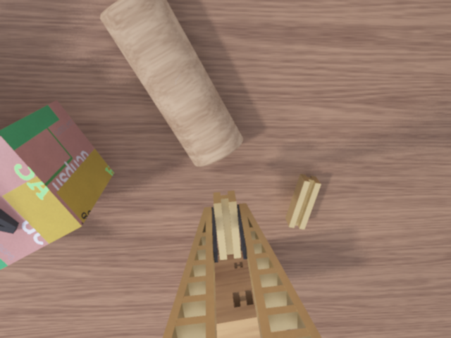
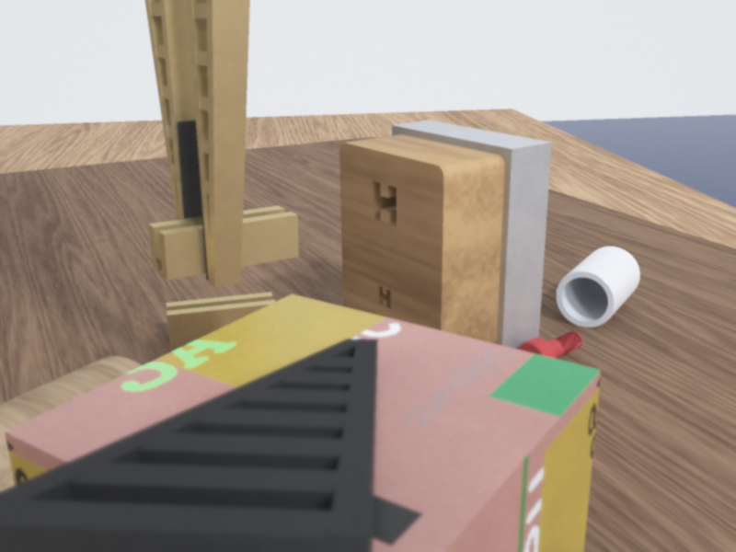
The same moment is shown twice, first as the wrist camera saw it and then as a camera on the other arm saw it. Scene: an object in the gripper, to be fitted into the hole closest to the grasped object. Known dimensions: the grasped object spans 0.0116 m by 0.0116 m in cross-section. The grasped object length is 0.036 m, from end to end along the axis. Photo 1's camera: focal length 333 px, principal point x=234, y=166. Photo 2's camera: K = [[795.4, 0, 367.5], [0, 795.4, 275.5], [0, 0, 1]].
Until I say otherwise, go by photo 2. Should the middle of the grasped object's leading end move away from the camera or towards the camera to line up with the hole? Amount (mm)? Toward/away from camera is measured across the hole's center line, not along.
1.9 mm away
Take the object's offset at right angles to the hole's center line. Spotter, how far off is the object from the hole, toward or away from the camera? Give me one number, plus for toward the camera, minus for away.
+1.9 mm
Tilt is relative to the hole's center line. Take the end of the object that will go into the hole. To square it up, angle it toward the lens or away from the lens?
Away from the lens
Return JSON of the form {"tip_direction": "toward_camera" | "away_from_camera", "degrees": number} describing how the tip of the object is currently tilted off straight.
{"tip_direction": "toward_camera", "degrees": 3.4}
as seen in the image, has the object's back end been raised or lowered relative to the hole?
it's been raised.
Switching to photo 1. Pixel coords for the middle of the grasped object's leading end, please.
x=229, y=252
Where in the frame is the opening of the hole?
x=242, y=298
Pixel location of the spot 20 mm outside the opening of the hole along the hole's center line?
x=238, y=273
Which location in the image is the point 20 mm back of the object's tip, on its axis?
x=227, y=222
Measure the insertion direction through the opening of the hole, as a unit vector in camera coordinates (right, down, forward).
[0.15, 0.90, 0.41]
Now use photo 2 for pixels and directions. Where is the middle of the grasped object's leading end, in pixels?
x=288, y=230
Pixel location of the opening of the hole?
x=384, y=203
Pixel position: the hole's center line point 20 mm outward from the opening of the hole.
x=328, y=214
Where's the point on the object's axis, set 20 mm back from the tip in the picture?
x=219, y=241
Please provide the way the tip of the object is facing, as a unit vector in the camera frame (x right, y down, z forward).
[0.85, -0.17, 0.50]
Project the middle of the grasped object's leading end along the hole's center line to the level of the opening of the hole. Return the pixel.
x=389, y=210
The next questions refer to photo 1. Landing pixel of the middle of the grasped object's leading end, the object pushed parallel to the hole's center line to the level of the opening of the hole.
x=238, y=297
